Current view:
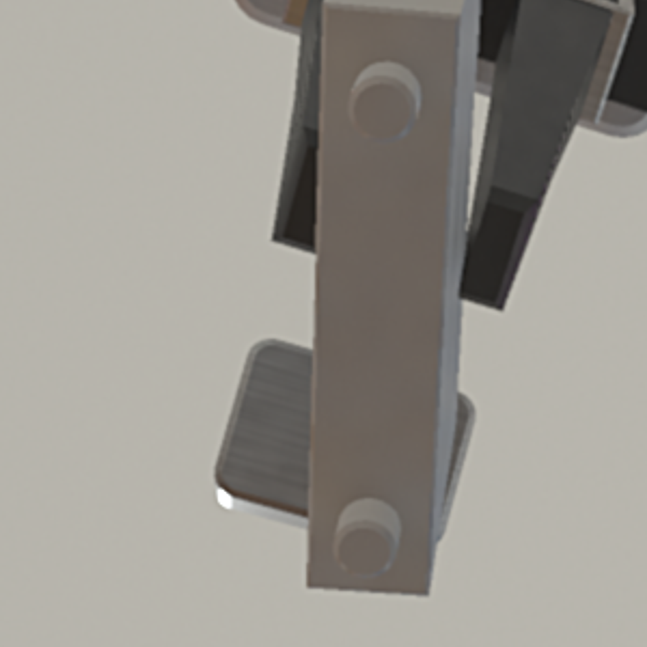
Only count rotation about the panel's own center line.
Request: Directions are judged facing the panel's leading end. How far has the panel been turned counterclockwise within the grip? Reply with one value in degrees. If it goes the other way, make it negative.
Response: 13.3
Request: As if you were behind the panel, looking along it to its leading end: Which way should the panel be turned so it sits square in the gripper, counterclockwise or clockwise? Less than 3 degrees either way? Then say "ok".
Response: Counterclockwise
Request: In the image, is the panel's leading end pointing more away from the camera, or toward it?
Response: Toward
